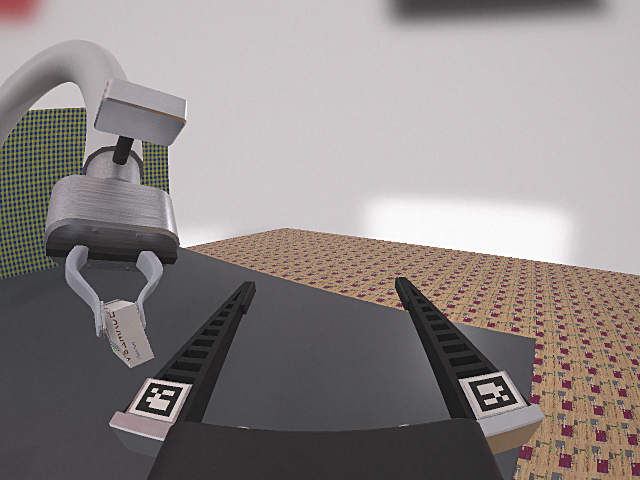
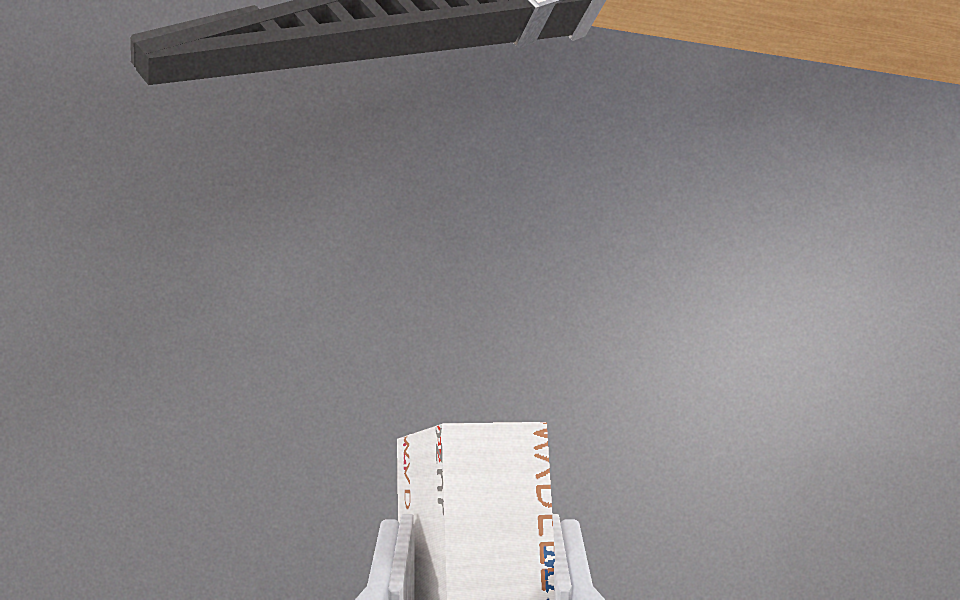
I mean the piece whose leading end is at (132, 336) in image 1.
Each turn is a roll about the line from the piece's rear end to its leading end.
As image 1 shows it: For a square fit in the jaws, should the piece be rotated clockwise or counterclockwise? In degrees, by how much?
Clockwise, 17°

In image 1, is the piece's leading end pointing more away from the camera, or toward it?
Toward
